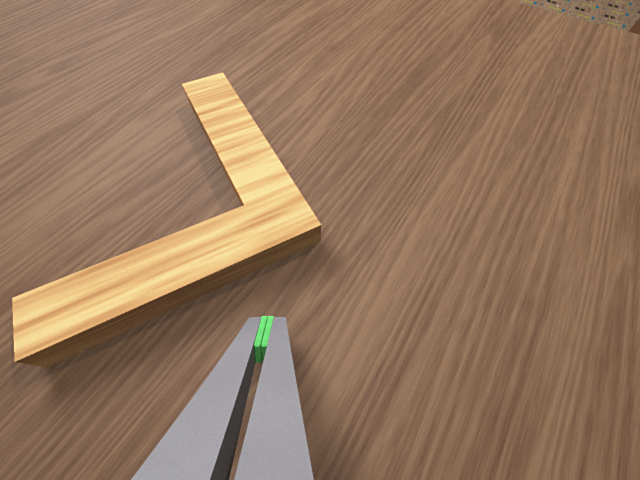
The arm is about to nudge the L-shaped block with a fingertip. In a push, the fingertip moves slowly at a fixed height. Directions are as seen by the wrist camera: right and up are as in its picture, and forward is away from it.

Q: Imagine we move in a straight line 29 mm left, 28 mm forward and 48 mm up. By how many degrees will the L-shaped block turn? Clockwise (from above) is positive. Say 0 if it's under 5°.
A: 0

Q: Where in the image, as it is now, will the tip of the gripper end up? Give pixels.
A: [221, 216]

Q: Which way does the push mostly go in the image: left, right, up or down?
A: up

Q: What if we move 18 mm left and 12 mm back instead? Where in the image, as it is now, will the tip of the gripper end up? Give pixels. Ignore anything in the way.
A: [217, 331]

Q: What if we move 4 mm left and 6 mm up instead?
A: [258, 310]

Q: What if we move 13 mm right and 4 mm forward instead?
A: [298, 321]
